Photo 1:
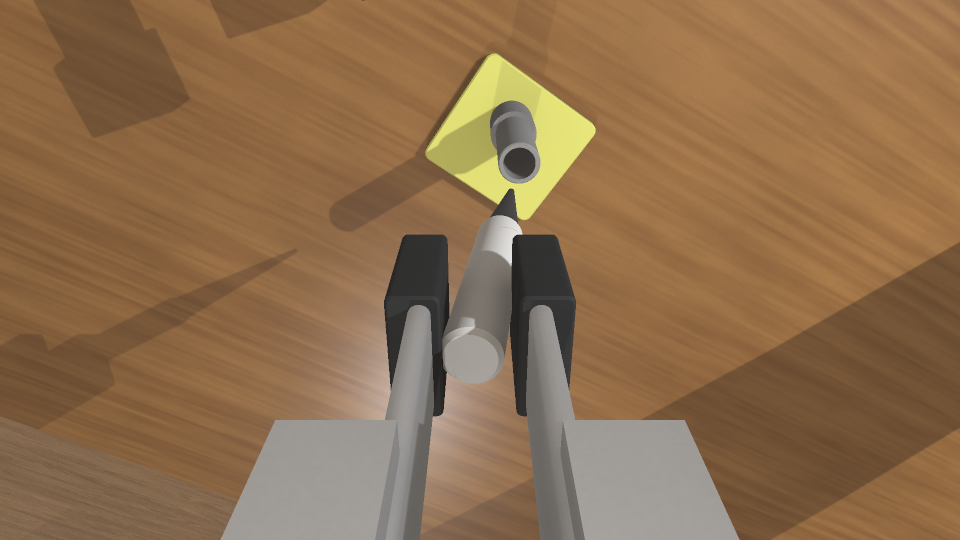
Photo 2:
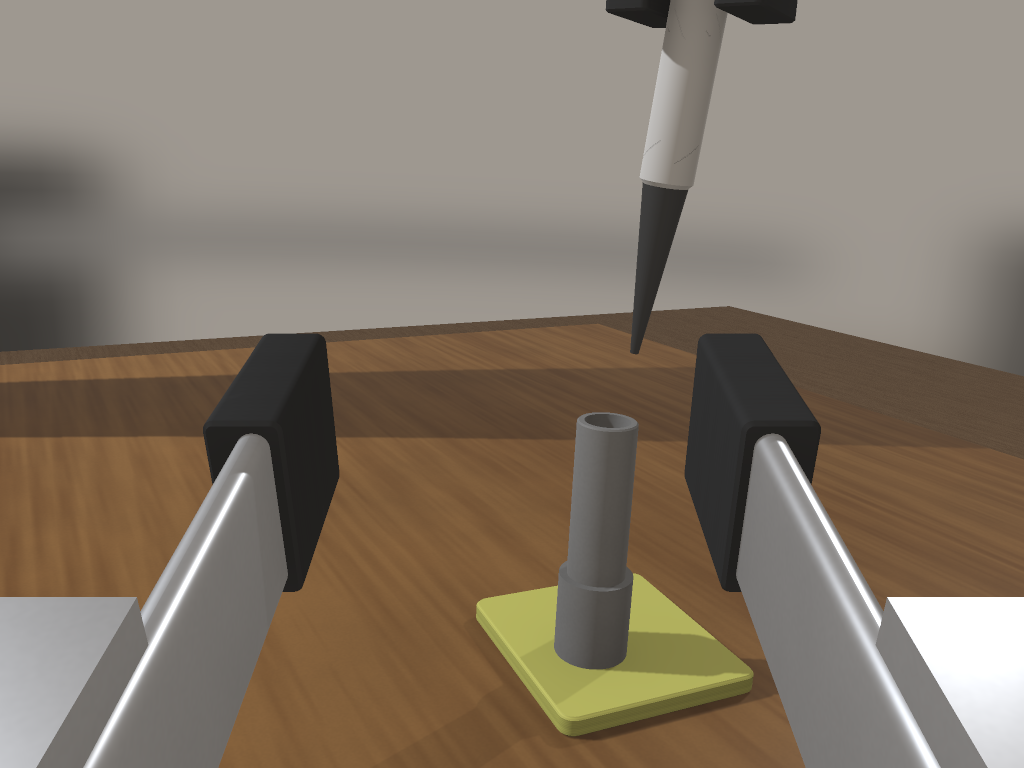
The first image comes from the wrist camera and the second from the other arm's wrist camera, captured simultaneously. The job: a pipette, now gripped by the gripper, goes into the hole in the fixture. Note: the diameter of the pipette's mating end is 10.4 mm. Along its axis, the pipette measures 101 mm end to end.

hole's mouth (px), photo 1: (519,163)
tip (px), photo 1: (511,191)
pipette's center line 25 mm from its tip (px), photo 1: (504,216)
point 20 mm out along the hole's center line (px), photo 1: (522,181)
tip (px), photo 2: (634,352)
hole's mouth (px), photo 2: (607,420)
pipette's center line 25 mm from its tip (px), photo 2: (653,250)
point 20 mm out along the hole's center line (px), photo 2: (614,340)
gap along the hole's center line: 16.8 mm
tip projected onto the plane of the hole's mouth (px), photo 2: (628,419)
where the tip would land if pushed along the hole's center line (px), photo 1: (509,175)
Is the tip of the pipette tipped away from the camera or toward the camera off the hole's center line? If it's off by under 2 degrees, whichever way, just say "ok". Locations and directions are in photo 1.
away
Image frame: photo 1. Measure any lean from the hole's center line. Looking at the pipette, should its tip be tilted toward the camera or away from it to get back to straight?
toward
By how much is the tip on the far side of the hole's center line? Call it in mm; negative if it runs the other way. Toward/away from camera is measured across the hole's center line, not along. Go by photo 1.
3.6
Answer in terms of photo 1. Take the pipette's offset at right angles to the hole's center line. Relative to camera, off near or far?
Far
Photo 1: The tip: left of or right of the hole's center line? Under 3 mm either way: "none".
left
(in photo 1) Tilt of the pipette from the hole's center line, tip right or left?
right
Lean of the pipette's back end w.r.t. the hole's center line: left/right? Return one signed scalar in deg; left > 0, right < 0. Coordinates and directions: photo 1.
6
